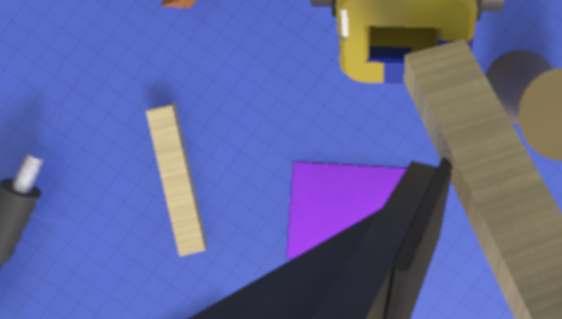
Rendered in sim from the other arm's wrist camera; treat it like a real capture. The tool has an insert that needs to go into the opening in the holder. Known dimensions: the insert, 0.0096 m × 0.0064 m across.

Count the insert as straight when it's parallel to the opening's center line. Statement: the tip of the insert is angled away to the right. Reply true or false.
false
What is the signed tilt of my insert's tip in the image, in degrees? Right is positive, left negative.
-21.7°
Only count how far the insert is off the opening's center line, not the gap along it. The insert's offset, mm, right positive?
4.8 mm
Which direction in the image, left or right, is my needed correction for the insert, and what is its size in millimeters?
Left, 4.8 mm
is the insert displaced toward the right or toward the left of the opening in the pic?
toward the right
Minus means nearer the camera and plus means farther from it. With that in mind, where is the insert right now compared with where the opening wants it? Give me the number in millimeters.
+1.2 mm
